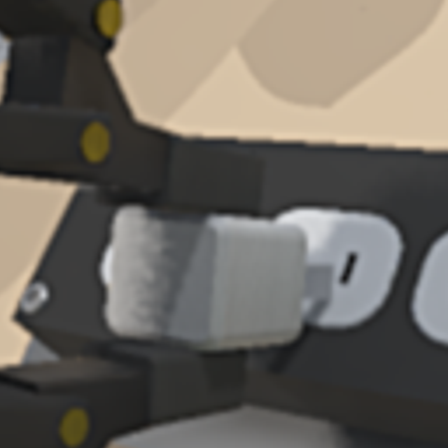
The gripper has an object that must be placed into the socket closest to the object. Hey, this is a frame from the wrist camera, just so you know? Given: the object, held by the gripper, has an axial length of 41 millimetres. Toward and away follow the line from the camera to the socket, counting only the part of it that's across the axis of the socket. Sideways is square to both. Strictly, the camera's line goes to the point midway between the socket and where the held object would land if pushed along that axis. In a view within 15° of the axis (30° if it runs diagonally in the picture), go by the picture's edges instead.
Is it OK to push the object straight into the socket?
No. Tilt the object's tail end 24 deg to the right and 19 deg further from the camera, pivoting on its lower end. Shift the object 4.0 mm to the right and 1.4 mm further from the camera. Then slide it straight in.
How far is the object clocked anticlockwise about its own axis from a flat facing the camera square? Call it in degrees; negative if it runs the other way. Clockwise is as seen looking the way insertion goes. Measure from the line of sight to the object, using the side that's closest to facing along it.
-6
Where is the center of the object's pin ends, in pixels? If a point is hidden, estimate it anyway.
(301, 277)
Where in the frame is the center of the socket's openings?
(318, 264)
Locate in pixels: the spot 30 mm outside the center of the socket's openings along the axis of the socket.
(254, 170)
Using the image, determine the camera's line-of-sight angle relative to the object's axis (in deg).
31
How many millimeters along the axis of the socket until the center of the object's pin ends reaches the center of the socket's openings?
1.8 mm
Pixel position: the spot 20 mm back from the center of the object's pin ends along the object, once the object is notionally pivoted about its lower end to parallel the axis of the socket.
(258, 217)
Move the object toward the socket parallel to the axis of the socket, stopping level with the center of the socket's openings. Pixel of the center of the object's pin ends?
(304, 282)
